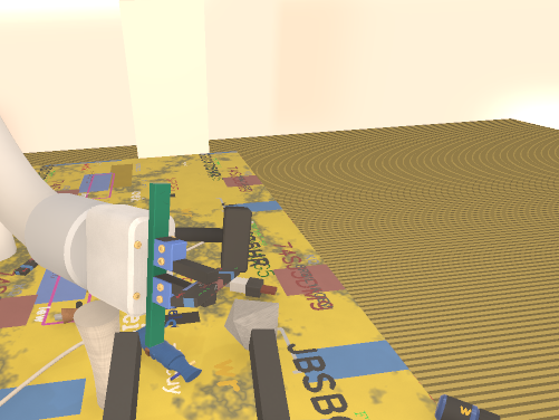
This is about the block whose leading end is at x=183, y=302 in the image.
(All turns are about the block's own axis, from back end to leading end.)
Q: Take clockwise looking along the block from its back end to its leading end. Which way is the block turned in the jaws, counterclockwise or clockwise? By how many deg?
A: Clockwise, 10.9°
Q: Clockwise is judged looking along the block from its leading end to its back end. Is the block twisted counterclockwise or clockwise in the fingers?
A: Counterclockwise
